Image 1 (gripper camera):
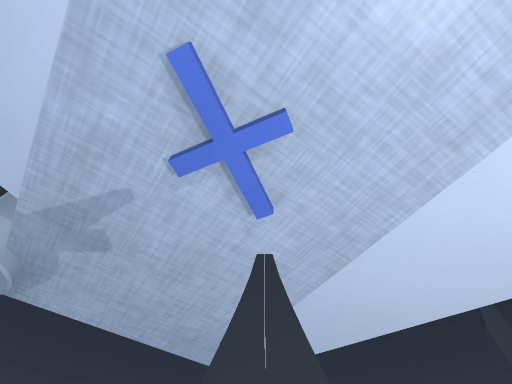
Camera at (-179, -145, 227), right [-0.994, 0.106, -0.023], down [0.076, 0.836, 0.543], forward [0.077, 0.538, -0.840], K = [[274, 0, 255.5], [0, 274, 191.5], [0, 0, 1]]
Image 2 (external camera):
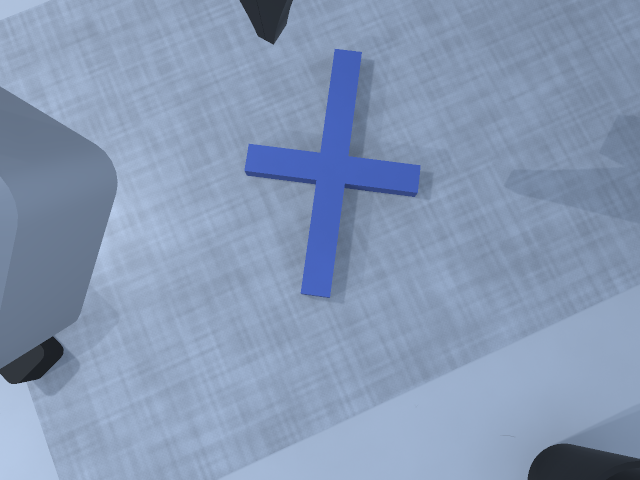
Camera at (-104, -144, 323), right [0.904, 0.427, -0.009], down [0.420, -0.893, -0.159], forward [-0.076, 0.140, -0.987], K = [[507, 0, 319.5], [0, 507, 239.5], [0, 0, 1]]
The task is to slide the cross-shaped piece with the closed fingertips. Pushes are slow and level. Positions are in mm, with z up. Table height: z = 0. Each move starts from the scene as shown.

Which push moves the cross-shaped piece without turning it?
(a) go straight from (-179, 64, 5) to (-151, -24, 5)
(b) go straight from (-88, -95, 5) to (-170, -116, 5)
(a)
